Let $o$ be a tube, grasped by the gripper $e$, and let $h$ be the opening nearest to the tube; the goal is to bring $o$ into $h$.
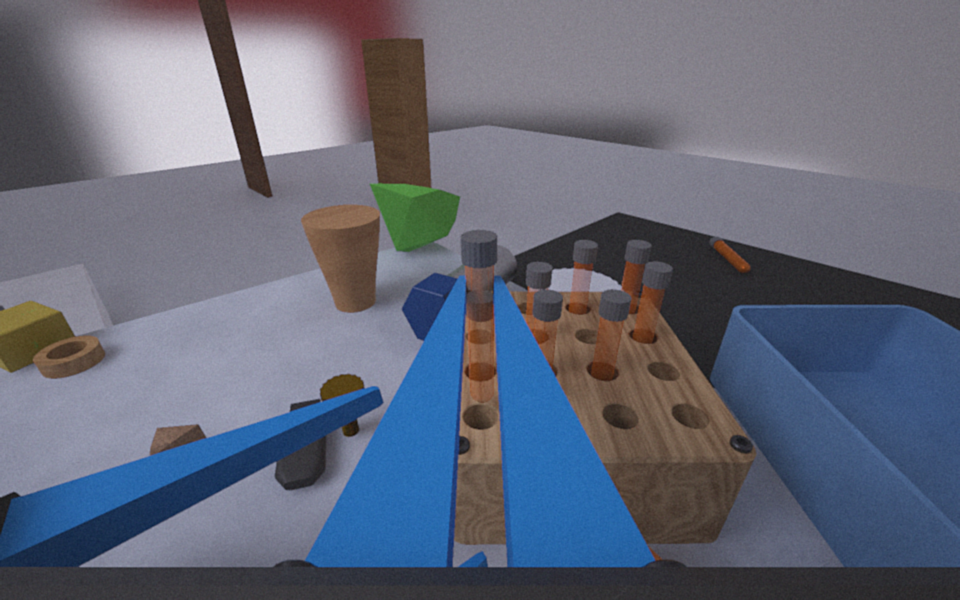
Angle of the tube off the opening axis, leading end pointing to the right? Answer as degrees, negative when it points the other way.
1
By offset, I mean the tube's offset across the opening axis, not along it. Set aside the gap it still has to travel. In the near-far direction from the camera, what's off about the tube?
It's too far from the camera.
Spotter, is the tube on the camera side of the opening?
No
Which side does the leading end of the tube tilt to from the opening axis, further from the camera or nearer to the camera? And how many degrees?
0°
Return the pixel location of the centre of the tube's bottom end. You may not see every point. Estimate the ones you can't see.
[482, 399]
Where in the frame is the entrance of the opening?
[480, 415]
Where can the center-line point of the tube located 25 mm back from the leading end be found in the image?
[481, 341]
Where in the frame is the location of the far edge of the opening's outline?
[480, 403]
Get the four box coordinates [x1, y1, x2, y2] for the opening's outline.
[463, 403, 498, 428]
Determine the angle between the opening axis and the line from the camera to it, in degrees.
45
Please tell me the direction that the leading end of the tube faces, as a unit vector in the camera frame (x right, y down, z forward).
[0.02, 0.87, 0.49]
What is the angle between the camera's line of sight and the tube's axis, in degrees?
48
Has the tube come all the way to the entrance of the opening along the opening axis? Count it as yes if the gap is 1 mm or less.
no
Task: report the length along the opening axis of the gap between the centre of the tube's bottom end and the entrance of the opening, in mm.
4
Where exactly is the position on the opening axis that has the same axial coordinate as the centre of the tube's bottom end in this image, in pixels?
[480, 407]
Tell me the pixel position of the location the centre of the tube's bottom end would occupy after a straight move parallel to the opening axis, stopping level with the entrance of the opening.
[482, 407]
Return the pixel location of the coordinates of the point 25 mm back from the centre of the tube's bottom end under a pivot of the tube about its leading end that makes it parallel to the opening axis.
[482, 342]
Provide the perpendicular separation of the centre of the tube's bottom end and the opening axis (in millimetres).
4
